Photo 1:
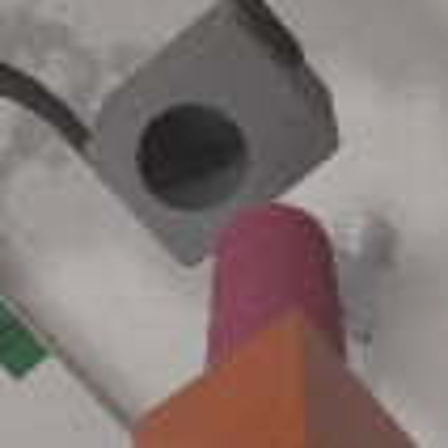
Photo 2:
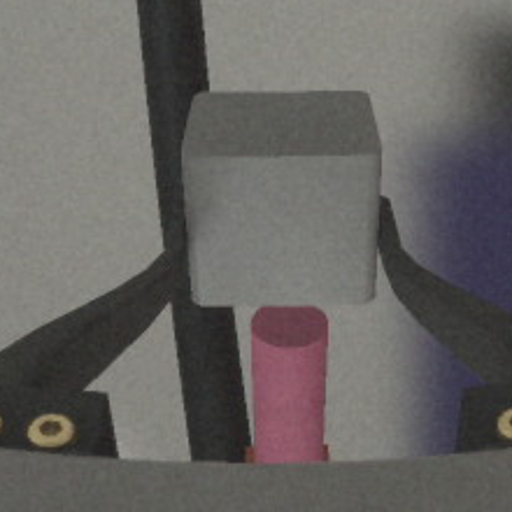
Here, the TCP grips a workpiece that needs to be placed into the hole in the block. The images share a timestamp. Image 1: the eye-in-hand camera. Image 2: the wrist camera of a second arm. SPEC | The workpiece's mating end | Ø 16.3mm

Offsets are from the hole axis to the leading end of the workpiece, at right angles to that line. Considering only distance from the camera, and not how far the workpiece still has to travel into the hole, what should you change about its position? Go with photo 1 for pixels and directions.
Move it closer to the camera
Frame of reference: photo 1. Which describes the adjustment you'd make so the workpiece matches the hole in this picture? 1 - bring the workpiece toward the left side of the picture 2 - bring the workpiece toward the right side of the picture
1
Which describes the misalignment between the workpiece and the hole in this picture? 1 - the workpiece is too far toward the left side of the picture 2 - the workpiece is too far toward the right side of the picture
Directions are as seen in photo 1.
2
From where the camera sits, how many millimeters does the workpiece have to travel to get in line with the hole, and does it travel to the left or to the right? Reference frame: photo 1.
12.2 mm, to the left
